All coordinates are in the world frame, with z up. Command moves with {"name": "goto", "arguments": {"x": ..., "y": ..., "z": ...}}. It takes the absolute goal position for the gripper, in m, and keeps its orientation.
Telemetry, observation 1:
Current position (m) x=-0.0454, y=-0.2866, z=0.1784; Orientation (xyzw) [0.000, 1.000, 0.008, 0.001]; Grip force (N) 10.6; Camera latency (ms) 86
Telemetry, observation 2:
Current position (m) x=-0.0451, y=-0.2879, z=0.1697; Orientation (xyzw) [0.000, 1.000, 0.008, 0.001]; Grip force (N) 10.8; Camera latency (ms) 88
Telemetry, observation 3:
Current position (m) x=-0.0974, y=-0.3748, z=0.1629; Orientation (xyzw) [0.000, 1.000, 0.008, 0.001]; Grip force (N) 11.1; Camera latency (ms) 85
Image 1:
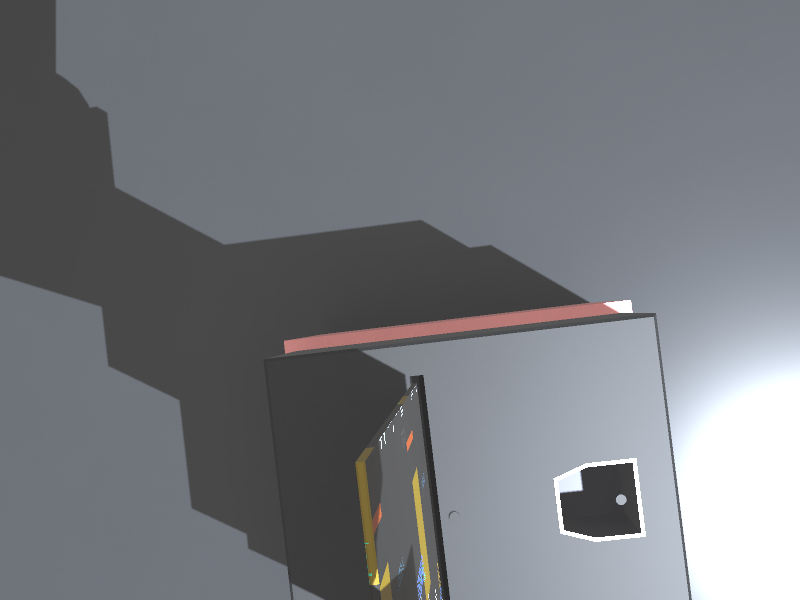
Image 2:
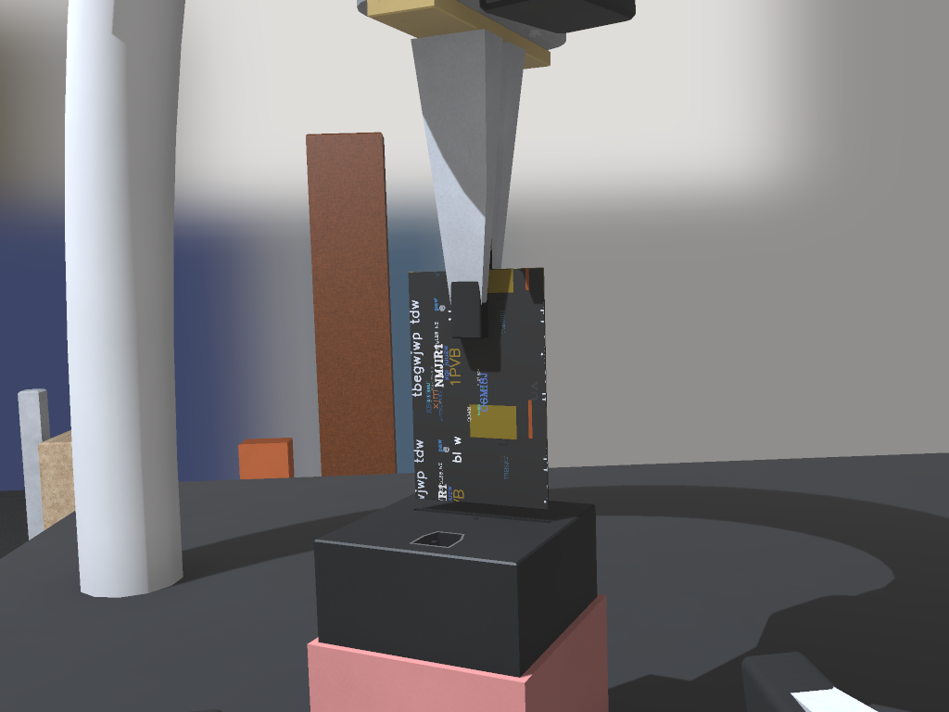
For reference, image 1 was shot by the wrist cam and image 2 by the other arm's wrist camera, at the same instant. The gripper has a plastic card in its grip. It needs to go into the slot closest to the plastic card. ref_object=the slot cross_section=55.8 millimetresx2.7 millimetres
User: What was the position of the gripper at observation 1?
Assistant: x=-0.0454, y=-0.2866, z=0.1784
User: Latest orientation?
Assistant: [0.000, 1.000, 0.008, 0.001]
